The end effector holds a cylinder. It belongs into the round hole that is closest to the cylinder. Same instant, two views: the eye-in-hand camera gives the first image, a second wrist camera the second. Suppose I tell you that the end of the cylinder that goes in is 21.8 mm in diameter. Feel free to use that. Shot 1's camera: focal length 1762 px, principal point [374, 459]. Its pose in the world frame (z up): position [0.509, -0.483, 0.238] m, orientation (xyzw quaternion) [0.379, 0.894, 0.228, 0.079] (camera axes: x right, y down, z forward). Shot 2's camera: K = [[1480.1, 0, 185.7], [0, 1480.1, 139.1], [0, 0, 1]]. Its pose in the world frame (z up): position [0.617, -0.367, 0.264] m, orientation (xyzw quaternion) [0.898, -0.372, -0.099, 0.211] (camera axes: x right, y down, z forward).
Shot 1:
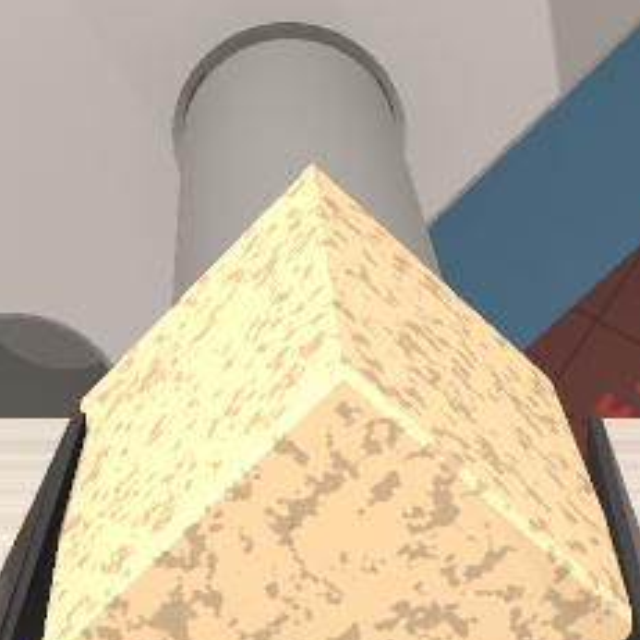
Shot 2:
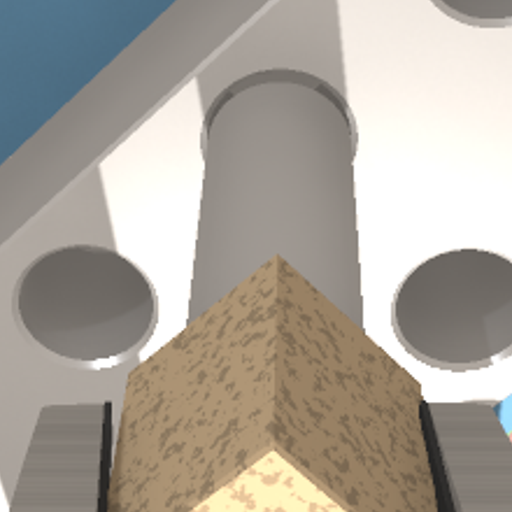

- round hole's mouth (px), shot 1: [289, 139]
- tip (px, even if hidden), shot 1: [289, 140]
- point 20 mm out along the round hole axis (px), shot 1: [287, 205]
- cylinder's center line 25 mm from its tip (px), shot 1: [299, 224]
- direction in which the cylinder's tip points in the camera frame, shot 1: [-0.08, -0.46, 0.88]
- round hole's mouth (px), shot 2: [279, 140]
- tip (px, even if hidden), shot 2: [279, 142]
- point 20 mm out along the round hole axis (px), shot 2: [284, 205]
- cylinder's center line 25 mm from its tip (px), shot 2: [277, 225]
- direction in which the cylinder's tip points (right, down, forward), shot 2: [0.07, -0.46, 0.89]
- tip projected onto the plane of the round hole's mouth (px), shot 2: [279, 140]
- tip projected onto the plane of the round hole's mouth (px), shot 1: [289, 139]
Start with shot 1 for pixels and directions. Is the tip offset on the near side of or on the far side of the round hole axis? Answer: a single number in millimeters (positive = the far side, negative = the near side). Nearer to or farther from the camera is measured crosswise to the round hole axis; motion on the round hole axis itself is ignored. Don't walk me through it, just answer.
0.0
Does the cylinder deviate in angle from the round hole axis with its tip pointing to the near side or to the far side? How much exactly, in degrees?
0.4 deg to the far side
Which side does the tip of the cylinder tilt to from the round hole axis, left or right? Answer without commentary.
left
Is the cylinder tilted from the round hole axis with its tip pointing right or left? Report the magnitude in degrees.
2.6 deg left
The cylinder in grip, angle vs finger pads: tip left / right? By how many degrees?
4.4 deg left
